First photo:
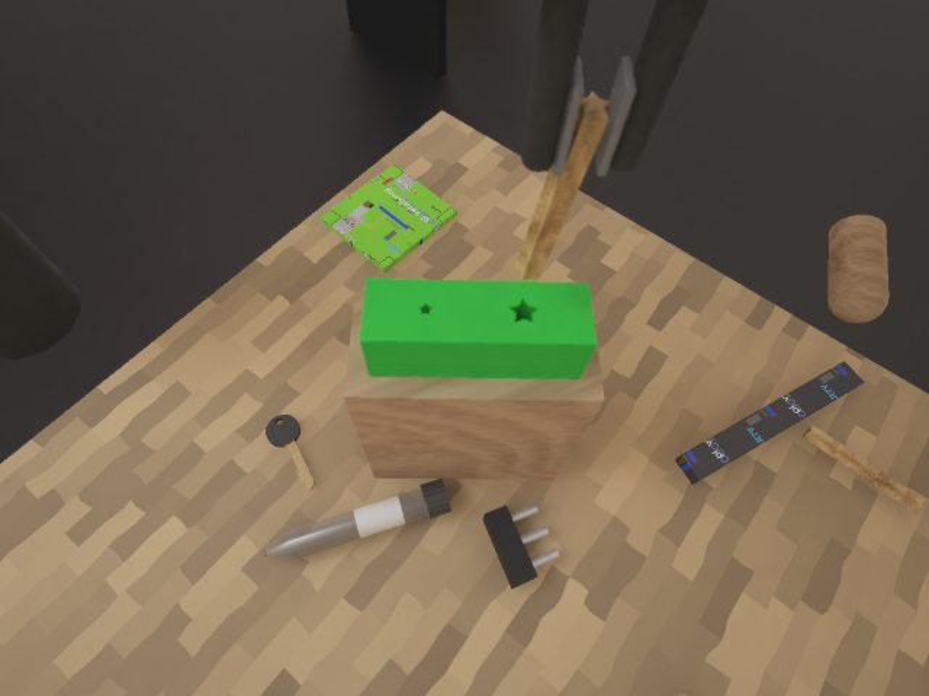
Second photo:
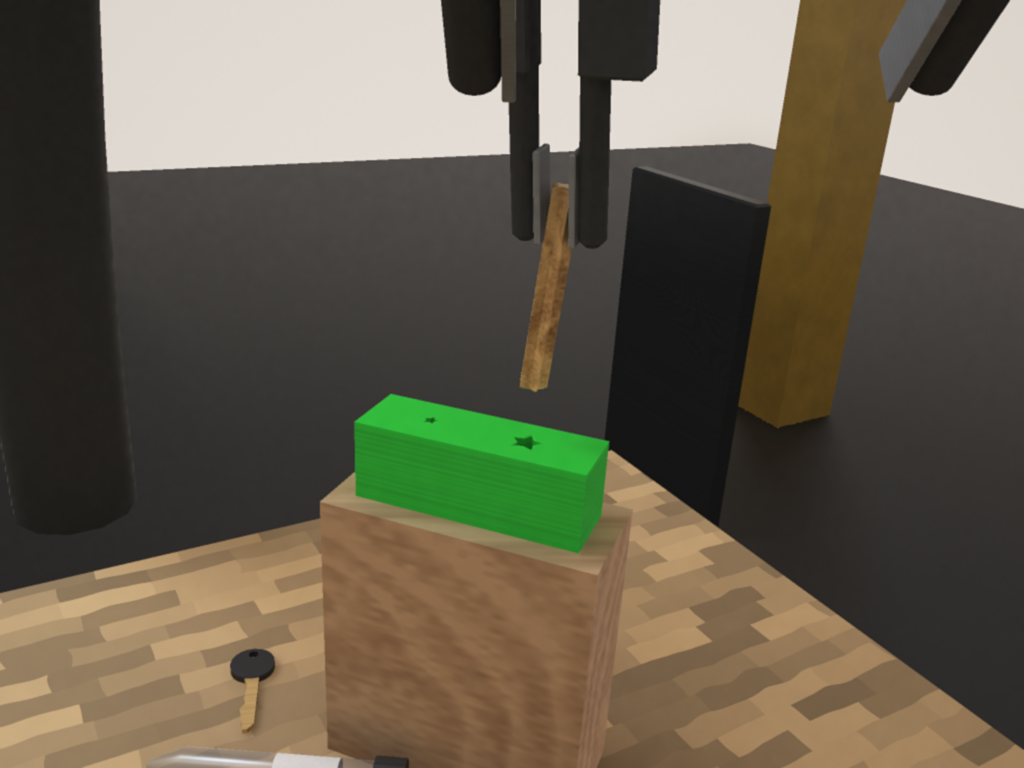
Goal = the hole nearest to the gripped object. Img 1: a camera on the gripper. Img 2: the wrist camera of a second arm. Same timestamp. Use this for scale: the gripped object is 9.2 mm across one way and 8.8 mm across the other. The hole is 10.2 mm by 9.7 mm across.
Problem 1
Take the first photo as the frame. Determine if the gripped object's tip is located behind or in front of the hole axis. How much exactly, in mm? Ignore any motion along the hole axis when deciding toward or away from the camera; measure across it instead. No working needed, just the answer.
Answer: 3.2 mm behind
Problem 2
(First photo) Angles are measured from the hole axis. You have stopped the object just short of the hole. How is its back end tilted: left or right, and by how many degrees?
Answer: Right, 6°
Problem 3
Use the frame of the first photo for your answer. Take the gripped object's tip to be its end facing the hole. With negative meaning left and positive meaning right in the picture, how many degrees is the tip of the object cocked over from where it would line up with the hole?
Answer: -6°
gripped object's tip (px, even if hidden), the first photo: x=528, y=272
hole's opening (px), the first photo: x=524, y=311
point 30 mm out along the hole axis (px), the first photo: x=536, y=258
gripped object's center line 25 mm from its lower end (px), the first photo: x=548, y=222
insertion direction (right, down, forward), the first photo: [-0.03, 0.47, 0.88]
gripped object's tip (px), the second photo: x=531, y=386
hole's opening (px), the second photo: x=526, y=441
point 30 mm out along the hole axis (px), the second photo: x=532, y=355
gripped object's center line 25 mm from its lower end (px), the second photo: x=544, y=314
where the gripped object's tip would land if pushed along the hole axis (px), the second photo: x=528, y=436
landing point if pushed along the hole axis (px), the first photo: x=521, y=302
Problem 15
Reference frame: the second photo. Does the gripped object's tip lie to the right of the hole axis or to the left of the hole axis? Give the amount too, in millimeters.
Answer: 0.5 mm right
